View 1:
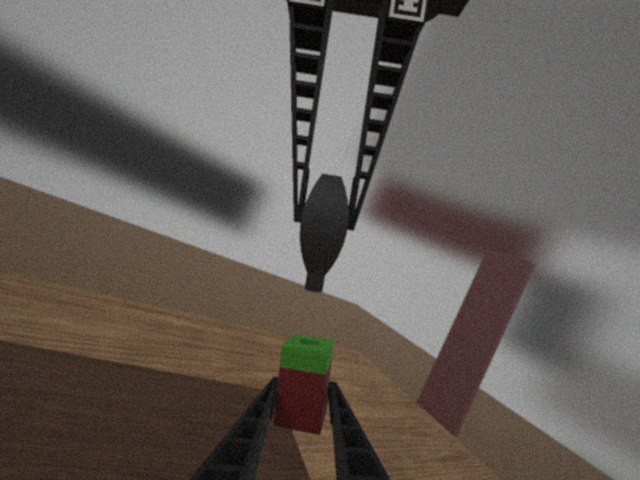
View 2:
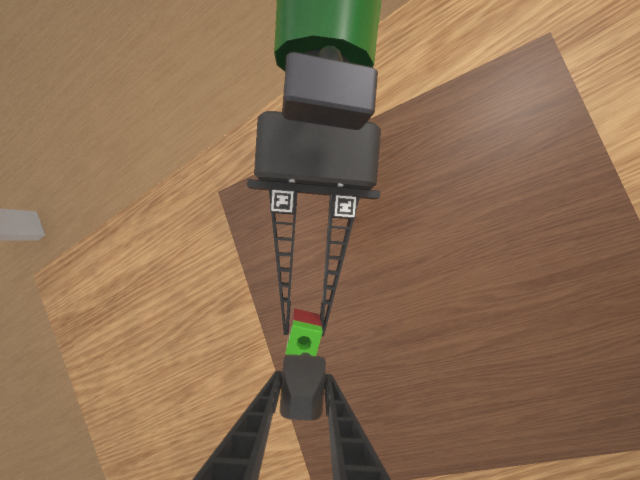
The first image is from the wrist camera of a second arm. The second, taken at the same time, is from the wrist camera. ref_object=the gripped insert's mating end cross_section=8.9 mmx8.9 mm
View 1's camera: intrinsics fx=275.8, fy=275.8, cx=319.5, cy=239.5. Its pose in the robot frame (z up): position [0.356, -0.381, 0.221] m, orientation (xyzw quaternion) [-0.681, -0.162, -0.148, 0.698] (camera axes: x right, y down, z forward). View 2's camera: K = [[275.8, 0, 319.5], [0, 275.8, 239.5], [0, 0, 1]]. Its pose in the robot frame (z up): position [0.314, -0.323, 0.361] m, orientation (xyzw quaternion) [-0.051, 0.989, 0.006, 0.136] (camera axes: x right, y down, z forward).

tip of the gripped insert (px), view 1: (313, 289)
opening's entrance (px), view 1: (309, 341)
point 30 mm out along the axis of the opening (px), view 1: (315, 280)
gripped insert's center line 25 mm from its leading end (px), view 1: (321, 239)
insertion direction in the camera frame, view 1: [-0.10, 0.99, -0.09]
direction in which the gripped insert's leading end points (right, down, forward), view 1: [-0.16, 0.98, 0.08]
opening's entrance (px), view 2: (303, 343)
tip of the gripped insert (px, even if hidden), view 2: (305, 359)
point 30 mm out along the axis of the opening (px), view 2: (304, 367)
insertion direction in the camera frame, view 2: [-0.07, -0.10, 0.99]
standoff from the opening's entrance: 25.4 mm
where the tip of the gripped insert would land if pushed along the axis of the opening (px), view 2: (304, 340)
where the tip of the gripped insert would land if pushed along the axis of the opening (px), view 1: (308, 342)
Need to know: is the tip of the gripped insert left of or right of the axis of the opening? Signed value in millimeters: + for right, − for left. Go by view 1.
-0.4
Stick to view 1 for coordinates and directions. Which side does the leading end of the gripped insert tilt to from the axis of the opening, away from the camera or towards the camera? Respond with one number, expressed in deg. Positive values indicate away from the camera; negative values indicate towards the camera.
10
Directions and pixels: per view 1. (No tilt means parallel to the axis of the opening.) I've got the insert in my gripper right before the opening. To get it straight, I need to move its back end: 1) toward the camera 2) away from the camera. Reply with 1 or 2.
2
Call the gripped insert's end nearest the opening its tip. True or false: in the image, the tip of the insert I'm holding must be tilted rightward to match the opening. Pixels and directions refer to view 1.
True
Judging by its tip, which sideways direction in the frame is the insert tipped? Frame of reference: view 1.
Left
